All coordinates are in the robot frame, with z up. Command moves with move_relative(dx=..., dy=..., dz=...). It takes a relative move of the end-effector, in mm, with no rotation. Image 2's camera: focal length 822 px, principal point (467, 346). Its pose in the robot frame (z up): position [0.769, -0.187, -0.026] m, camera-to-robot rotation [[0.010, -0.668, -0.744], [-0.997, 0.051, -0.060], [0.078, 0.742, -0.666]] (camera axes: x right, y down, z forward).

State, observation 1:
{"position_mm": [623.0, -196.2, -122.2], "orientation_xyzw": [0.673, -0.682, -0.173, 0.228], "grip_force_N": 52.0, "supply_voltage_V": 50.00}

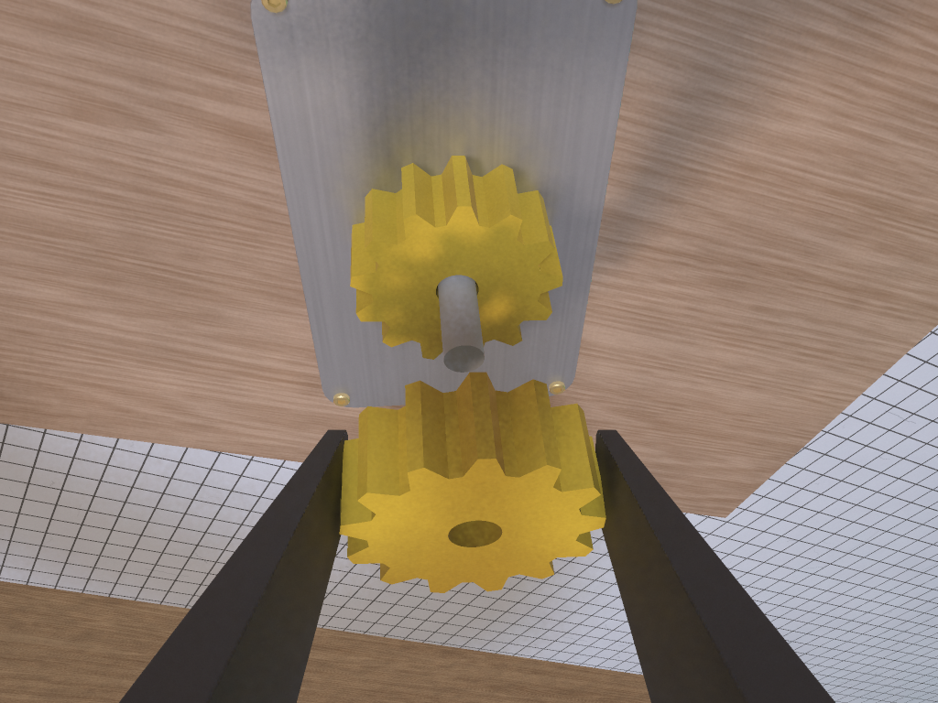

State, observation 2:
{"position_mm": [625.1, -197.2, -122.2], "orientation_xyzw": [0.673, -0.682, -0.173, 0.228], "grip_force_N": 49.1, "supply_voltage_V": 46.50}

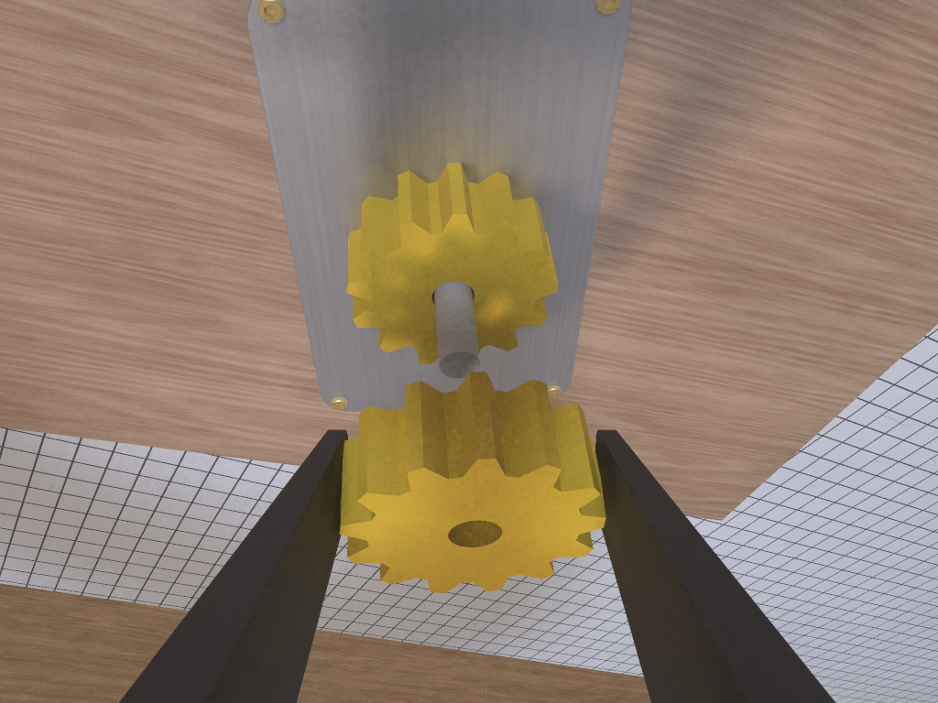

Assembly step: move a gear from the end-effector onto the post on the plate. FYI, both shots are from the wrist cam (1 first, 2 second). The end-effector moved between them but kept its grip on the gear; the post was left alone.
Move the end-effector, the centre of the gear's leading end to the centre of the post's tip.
move_relative(dx=-0.3, dy=0.0, dz=-24.1)

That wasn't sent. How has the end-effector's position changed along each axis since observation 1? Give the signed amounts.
[2.1, -1.0, 0.0]
